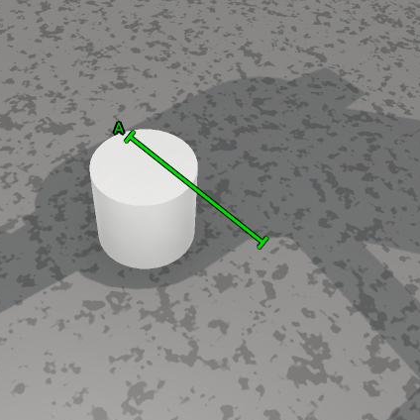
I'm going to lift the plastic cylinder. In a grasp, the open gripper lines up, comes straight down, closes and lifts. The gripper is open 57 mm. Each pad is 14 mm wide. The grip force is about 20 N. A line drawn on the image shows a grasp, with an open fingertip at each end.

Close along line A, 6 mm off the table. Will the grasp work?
No
